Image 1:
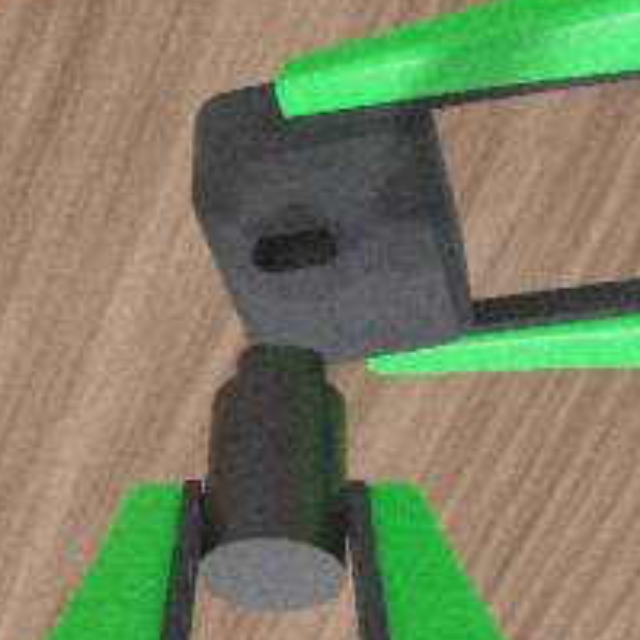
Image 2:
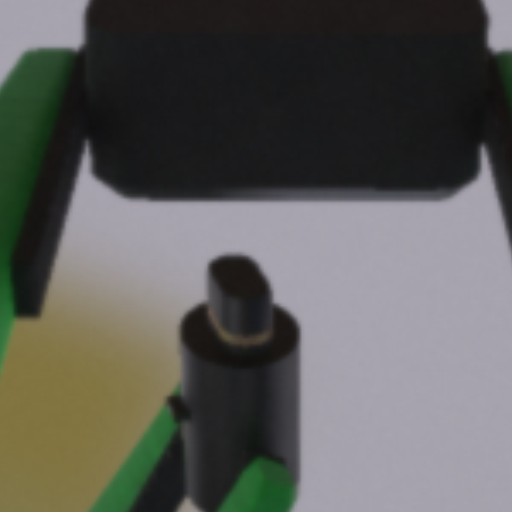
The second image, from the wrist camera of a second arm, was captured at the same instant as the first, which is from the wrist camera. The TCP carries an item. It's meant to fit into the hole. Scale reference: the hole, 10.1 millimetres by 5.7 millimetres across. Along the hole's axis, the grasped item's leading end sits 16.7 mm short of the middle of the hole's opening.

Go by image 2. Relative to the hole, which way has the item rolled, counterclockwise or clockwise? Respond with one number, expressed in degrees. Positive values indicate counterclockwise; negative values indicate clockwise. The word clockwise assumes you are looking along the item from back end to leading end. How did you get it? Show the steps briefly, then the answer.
Across its leading end, its midline runs from (214, 280) to (263, 272)
Matched to the hole, that would run from (213, 276) to (264, 276)
So it's rolled about 19° clockwise
Final answer: -19

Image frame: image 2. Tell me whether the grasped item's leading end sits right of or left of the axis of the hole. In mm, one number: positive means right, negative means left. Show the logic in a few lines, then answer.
Leading end at (239, 276), hole at (236, 129)
Gap along the axis ≈ 16.7 mm
Pushed straight in, it lands at (237, 123)
Its miss has a component of 0.8 px right
Scale that way ≈ 10.43 px/mm
Offset = 0.8 / 10.43 = 0.1 mm
Final answer: 0.1

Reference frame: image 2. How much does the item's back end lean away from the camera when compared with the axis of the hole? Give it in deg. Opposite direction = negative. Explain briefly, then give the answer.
Leading end at (239, 276)
20 mm back along its center line: (241, 434)
If it were straight, that would be at (240, 439)
The difference has a component of 4.0 px away from the camera
At about 5.24 px/mm, that's 4.0 / 5.24 = 0.8 mm
Its back end leans asin(0.8 / 20) = 2° that way, so its leading end points towards the camera
Final answer: 2

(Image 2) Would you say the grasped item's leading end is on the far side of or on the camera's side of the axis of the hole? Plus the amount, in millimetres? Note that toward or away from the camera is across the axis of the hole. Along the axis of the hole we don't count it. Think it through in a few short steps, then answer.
Image 2: leading end at (239, 276), hole at (236, 129)
Image 1: leading end at (281, 361), hole at (294, 251)
Let g be the gap along the axis, d the offset away from image 2's camera, and s the offset to the right in image 2
s ≈ 0.1 mm
In image 2 it looks 14.8 mm out along the axis: 0.92 g - 0.39 d = 14.8
In image 1 it looks -1.5 mm across the axis (right is positive): -0.98 d + 0.21 s = -1.5
Solving: g = 16.7 mm, d = 1.6 mm
Final answer: Far side, 1.6 mm

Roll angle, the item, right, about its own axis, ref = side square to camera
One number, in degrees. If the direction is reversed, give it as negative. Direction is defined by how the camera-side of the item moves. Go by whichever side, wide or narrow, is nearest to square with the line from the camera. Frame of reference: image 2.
17

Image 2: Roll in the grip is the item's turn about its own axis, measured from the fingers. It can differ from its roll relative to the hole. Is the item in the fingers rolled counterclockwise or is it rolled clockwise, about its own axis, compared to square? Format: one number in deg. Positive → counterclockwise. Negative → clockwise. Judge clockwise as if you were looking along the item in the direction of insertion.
-4
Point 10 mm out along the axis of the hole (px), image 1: (295, 313)
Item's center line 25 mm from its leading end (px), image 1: (272, 558)
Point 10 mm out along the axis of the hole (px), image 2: (237, 223)
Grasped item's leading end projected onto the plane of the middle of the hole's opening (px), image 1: (281, 254)
